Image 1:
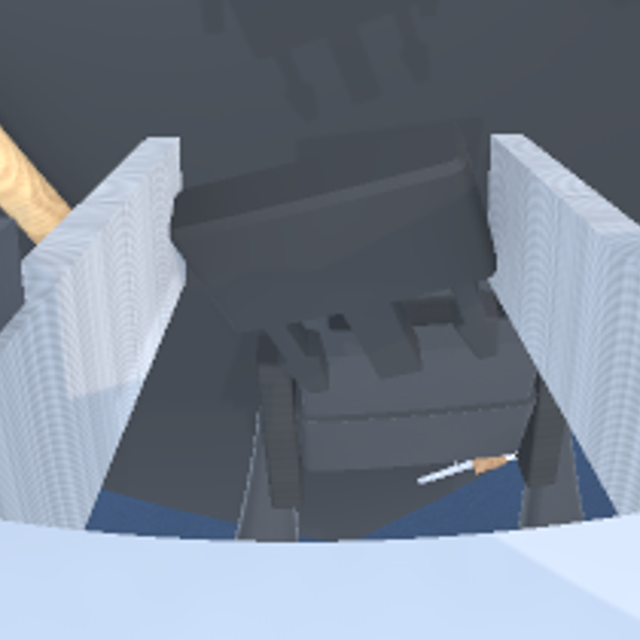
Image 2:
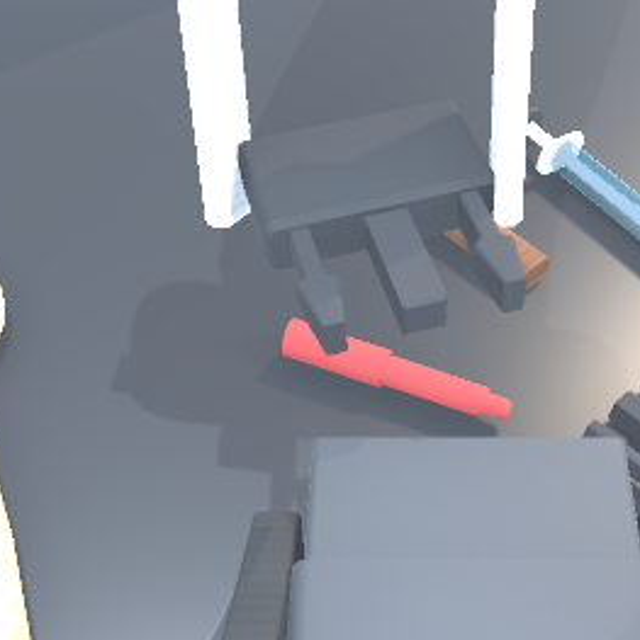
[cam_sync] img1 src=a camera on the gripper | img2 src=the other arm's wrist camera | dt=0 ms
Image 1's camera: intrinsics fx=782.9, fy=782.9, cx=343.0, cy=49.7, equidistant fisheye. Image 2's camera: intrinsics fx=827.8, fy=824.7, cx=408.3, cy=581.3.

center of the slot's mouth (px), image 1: [420, 311]
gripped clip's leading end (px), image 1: [400, 361]
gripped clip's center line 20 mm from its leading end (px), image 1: [363, 288]
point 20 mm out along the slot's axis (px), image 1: [427, 238]
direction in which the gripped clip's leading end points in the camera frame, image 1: [0.30, 0.78, 0.55]
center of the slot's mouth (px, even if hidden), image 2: [465, 475]
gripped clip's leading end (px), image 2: [425, 317]
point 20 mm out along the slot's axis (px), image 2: [461, 377]
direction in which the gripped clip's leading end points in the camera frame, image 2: [0.29, 0.83, -0.47]
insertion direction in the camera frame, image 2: [0.00, 0.87, -0.49]
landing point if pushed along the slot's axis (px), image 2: [426, 387]
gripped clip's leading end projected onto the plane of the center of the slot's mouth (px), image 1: [397, 403]
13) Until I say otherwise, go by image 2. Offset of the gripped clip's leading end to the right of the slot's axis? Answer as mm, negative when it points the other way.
-5.0
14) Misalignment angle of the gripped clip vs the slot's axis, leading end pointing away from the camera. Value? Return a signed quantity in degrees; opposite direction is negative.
1
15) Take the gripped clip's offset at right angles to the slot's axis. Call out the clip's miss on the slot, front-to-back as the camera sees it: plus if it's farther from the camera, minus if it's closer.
-19.5 mm
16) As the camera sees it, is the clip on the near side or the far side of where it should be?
the near side
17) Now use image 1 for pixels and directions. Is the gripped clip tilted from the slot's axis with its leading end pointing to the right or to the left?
right
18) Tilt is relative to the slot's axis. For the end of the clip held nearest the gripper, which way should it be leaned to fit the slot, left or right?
right
